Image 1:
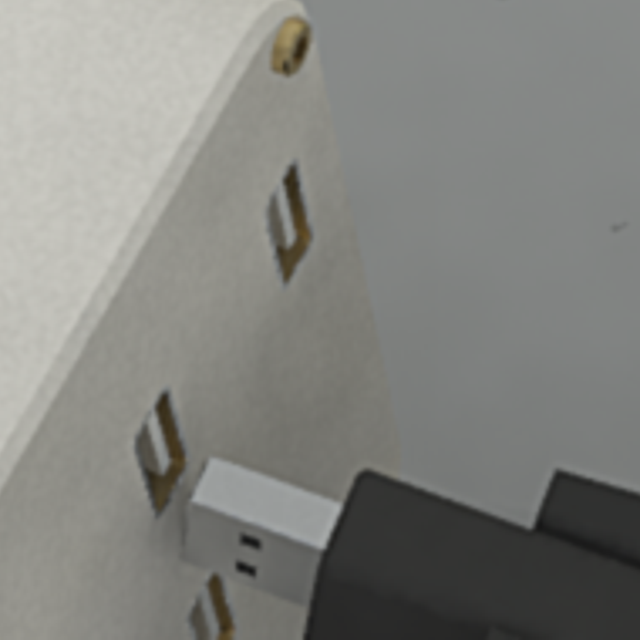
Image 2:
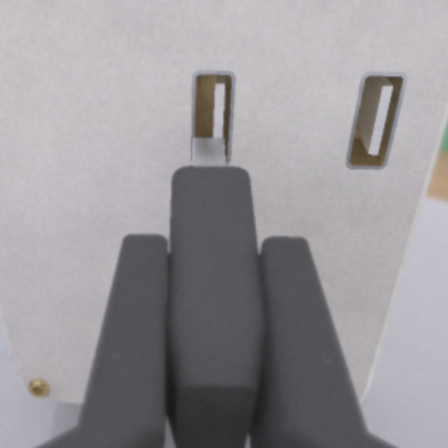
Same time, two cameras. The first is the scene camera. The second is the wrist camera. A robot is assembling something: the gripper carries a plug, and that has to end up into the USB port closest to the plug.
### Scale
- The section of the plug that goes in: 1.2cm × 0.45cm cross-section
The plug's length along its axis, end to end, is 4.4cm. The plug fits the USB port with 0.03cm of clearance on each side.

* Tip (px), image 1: [194, 508]
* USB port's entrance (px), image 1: [161, 452]
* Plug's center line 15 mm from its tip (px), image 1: [364, 571]
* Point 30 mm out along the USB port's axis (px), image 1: [496, 571]
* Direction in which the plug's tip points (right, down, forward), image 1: [-0.94, -0.35, 0.00]
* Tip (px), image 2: [206, 172]
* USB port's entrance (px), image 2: [212, 120]
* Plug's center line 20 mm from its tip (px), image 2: [208, 262]
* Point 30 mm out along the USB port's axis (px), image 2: [199, 210]
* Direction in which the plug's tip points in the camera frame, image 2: [0.03, -0.77, 0.64]
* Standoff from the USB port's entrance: 2.1 mm
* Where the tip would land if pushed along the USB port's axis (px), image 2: [206, 167]
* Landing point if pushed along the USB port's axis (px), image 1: [171, 499]
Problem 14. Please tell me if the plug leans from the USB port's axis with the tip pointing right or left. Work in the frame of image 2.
Left
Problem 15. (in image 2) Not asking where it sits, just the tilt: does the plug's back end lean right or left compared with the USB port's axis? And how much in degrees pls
5.6° right
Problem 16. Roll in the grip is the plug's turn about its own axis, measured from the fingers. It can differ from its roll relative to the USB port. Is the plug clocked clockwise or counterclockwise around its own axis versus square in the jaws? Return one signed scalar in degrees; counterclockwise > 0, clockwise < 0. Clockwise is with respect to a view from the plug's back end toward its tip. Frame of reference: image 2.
0.0
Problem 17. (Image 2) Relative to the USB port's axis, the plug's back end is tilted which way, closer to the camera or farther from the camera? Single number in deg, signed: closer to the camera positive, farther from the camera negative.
-11.3
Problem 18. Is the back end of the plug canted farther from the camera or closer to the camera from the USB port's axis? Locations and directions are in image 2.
Farther
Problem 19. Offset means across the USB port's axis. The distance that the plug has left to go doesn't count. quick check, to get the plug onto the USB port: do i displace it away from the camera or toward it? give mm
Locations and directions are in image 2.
toward the camera, 7.2 mm
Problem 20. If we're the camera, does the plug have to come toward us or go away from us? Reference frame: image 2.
toward us
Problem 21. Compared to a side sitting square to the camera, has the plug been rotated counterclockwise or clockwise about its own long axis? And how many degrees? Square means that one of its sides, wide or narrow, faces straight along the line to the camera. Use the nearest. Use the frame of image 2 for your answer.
4.5° clockwise
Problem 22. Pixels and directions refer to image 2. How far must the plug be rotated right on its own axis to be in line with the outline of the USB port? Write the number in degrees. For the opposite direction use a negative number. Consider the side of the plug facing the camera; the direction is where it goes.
-1.6
